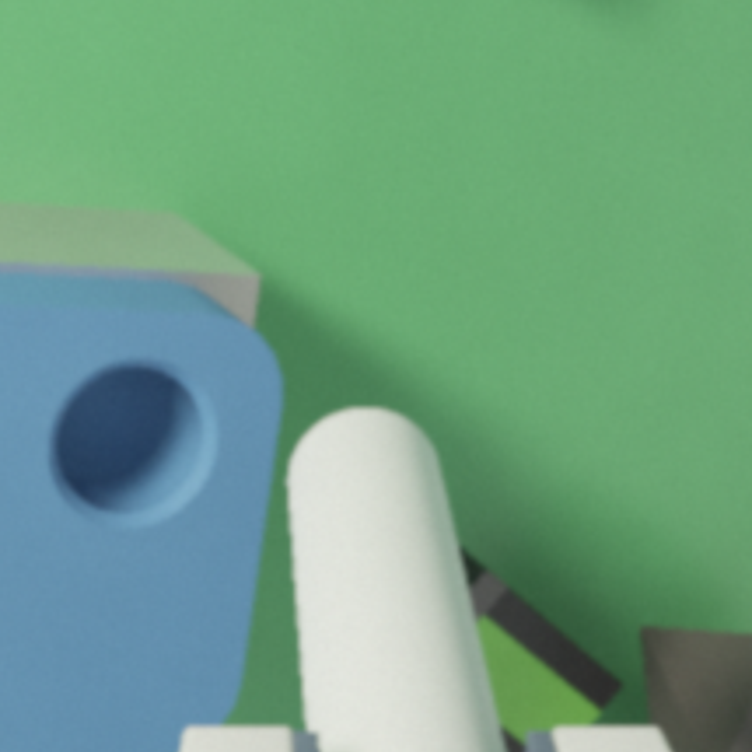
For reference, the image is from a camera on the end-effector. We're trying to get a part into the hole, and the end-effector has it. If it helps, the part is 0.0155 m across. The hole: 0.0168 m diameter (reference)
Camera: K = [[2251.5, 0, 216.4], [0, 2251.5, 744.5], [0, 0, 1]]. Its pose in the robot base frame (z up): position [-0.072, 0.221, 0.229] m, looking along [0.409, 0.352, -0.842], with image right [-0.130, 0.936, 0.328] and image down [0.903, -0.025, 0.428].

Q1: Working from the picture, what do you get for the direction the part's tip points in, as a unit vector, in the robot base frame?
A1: [-0.08, 0.32, -0.94]
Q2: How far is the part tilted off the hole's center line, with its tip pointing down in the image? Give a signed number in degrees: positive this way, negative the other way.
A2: -2
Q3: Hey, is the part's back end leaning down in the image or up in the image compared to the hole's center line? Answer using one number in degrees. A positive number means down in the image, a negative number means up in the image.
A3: 2
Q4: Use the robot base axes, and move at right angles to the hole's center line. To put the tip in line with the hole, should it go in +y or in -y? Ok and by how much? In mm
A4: -y, 18 mm
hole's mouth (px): (133, 444)
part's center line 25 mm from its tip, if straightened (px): (466, 567)
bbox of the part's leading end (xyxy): [289, 408, 439, 548]
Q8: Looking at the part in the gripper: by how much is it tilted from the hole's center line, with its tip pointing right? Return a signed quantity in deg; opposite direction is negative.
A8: 19
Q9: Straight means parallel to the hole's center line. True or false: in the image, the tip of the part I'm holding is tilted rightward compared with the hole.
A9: True
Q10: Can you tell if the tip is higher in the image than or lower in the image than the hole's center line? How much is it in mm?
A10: higher, 1 mm
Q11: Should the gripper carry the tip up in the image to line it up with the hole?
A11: no
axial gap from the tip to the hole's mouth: 21 mm
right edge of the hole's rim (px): (206, 436)
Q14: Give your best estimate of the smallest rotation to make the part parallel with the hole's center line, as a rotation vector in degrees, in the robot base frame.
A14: [-19, -4, 0]
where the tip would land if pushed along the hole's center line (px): (292, 418)
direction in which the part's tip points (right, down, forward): [0.00, -0.48, 0.88]
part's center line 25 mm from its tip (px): (379, 580)
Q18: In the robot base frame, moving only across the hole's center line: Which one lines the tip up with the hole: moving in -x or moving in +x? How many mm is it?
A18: +x, 3 mm
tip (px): (364, 479)
